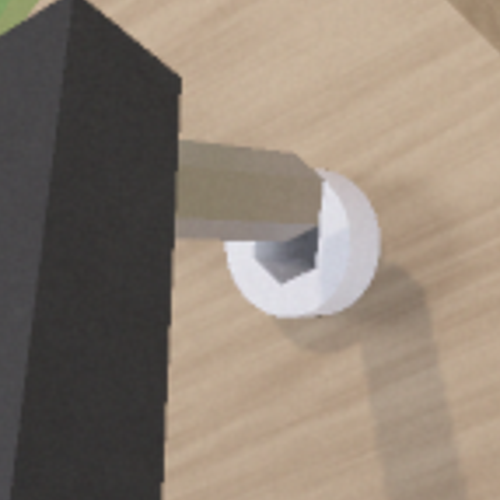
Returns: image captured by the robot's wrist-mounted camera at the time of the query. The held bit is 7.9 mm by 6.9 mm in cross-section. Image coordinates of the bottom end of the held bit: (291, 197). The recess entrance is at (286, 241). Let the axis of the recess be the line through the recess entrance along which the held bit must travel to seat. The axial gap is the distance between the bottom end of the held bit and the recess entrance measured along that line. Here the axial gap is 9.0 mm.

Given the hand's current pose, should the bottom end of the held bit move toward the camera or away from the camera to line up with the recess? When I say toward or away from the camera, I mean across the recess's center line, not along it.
Away
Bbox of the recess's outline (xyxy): [253, 199, 320, 282]
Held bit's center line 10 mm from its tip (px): (229, 192)
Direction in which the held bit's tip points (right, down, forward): [0.55, 0.19, 0.81]
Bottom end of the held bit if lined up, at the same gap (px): (234, 239)
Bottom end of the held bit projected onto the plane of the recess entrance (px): (341, 201)
